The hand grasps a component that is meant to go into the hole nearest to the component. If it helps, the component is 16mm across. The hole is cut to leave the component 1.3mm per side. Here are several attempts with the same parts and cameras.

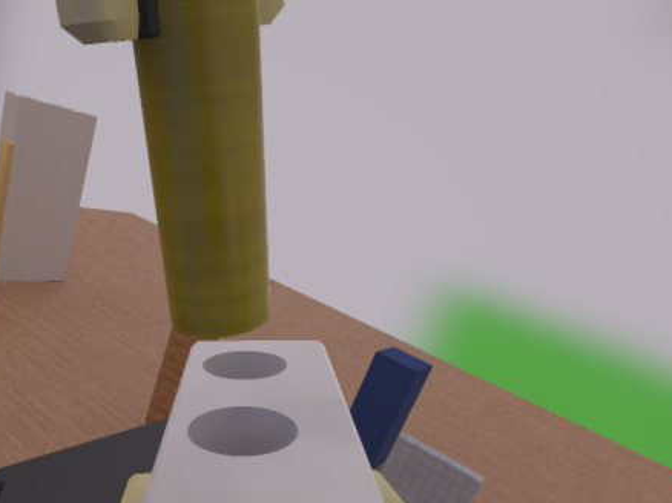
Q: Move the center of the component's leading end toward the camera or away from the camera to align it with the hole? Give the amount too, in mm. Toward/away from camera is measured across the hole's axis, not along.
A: 2.4 mm toward
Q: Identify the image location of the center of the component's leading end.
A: (220, 314)

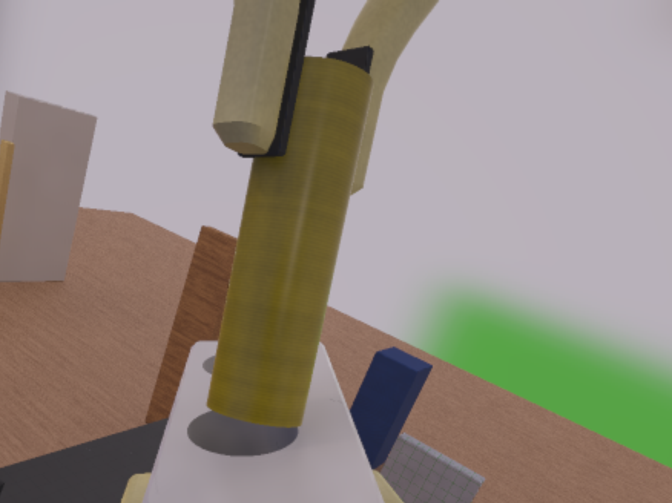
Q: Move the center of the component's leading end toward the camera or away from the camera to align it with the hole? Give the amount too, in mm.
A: 0.2 mm away
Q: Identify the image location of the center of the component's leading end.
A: (253, 413)

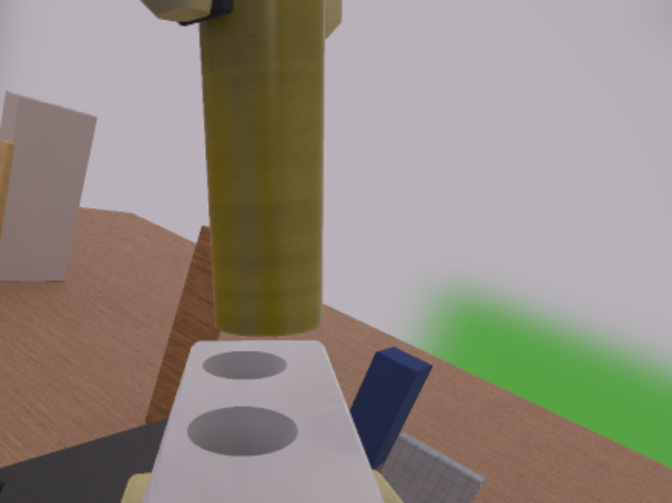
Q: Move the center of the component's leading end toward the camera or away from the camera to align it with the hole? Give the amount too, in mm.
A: 3.0 mm away
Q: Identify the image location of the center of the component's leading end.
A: (268, 322)

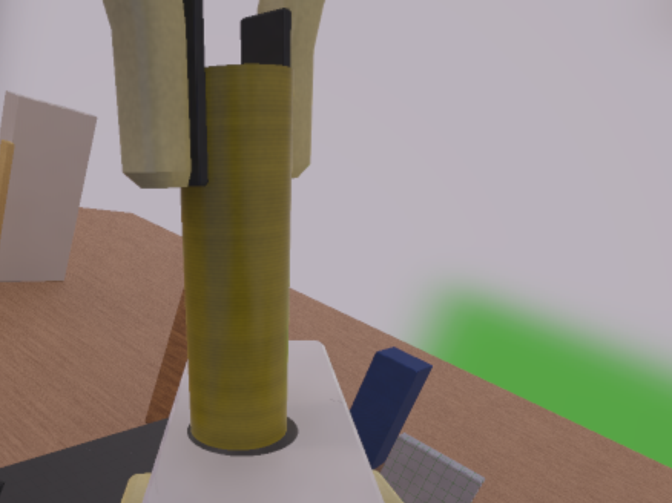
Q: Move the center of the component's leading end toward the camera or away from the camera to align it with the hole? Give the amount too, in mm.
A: 0.0 mm
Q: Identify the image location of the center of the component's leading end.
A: (238, 427)

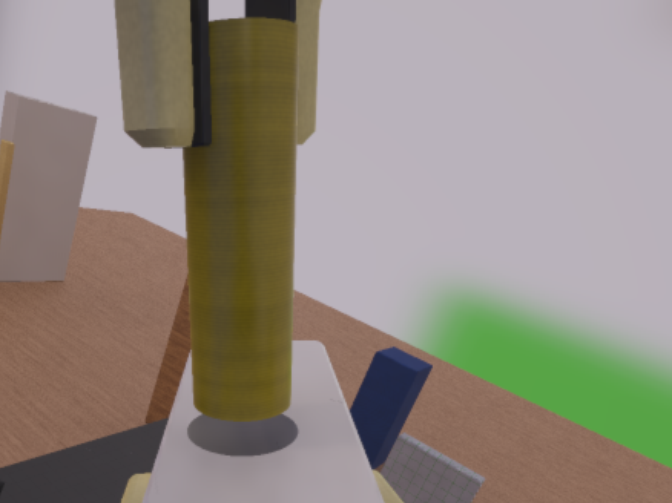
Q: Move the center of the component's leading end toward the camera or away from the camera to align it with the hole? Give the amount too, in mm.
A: 0.0 mm
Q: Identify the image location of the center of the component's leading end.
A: (241, 400)
